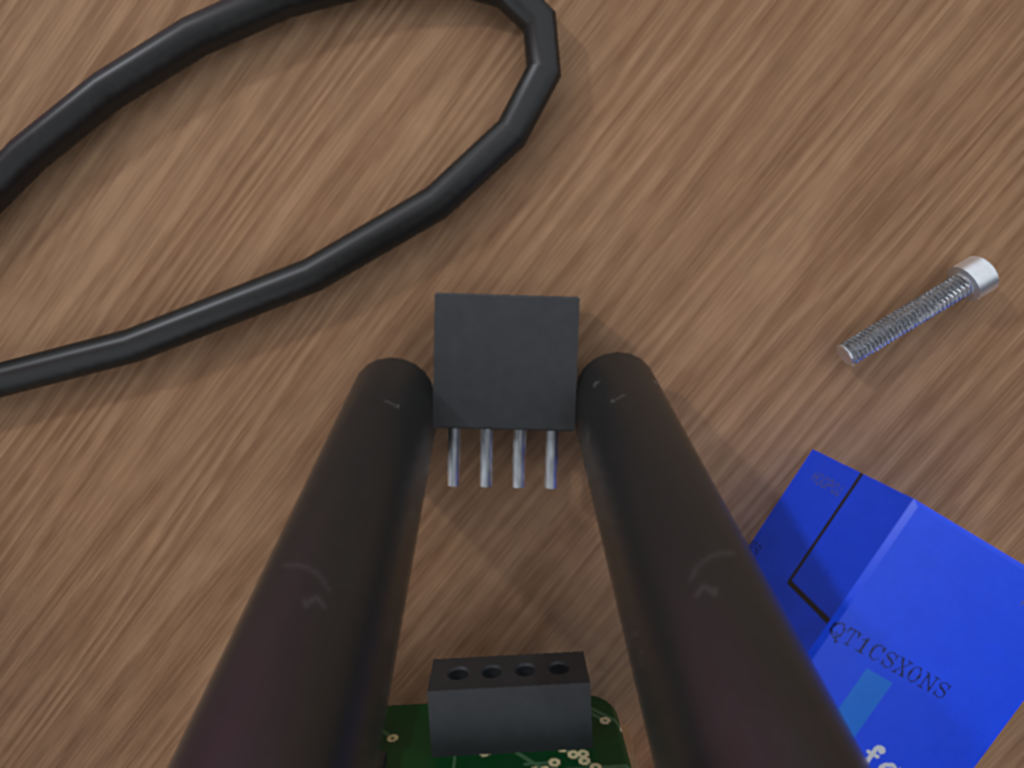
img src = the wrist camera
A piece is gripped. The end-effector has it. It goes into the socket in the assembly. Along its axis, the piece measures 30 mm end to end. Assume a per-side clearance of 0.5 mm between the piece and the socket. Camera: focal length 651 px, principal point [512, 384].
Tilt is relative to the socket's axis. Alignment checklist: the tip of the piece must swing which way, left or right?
right
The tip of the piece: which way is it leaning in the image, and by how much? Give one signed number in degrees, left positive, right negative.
4.5°
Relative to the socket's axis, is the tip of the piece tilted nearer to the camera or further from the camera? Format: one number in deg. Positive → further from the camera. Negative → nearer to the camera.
-0.9
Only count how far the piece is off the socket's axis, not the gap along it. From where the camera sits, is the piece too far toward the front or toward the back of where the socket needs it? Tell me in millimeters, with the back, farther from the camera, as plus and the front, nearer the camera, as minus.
+6.7 mm
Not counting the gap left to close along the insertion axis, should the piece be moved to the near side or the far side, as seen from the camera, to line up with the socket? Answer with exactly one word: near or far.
near
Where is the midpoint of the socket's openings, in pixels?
[508, 670]
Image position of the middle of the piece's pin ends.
[502, 485]
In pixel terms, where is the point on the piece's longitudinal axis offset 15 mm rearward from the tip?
[504, 390]
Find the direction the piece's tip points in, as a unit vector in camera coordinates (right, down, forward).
[-0.03, 0.99, 0.11]
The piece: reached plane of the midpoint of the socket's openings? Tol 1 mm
No
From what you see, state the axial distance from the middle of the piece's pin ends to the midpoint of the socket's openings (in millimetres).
26.8
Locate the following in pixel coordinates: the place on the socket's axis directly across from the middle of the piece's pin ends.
[499, 499]
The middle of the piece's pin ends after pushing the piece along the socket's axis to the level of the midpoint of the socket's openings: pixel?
[510, 646]
